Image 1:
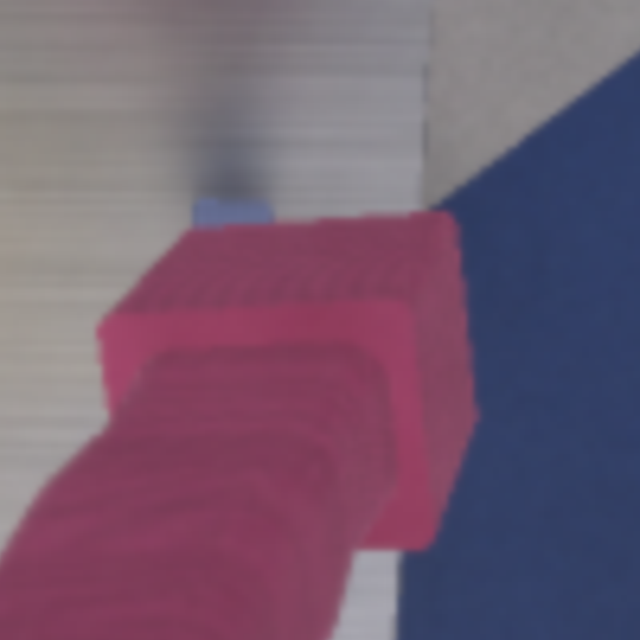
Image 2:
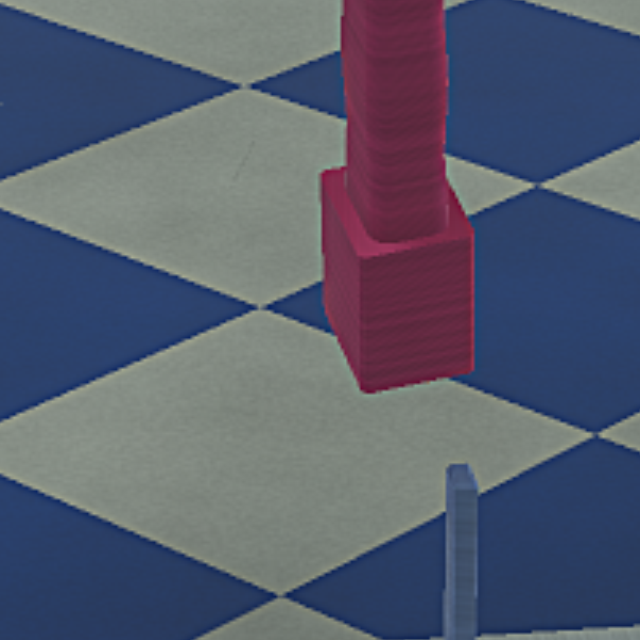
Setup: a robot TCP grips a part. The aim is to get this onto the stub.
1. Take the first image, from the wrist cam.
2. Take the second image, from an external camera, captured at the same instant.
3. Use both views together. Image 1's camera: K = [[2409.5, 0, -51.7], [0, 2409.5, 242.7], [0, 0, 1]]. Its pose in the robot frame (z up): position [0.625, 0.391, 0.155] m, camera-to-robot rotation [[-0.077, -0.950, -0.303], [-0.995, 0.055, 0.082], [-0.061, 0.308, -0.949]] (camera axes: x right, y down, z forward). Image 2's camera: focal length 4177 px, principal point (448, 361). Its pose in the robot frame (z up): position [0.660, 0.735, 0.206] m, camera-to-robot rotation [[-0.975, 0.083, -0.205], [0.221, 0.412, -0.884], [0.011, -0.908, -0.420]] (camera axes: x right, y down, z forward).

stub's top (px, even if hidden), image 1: (253, 347)
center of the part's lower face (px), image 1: (326, 327)
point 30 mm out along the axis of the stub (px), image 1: (294, 586)
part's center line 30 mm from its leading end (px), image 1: (195, 543)
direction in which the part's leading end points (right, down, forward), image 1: [0.31, -0.24, 0.92]
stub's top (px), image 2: (462, 472)
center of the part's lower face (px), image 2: (398, 341)
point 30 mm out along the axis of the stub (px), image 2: (466, 181)
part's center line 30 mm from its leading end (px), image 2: (394, 83)
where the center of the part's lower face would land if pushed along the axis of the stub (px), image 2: (398, 463)
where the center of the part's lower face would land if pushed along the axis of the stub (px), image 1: (306, 246)
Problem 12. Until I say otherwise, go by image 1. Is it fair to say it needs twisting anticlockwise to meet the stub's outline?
No
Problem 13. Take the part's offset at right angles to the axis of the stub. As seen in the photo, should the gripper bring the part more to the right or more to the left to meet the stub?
It should bring it more to the left.
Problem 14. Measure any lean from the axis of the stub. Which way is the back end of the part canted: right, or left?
It's canted left.
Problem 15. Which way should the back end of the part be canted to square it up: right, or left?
It should be canted right.
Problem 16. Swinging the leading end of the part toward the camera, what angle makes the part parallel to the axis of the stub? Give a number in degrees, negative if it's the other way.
7
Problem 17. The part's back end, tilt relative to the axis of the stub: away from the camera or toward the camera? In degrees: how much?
toward, 7°
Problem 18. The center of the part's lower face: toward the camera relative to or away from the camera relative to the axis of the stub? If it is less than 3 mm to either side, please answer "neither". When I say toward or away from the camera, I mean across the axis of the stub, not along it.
toward
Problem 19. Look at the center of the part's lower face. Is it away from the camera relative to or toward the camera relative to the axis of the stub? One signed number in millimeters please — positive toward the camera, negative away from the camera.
5.1
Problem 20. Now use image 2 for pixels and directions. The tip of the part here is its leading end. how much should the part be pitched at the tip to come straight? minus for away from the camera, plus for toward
+15°
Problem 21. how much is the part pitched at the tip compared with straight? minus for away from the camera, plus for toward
-15°
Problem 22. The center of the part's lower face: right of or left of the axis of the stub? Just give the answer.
left
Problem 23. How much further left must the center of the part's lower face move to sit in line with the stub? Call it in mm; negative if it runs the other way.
-6.2
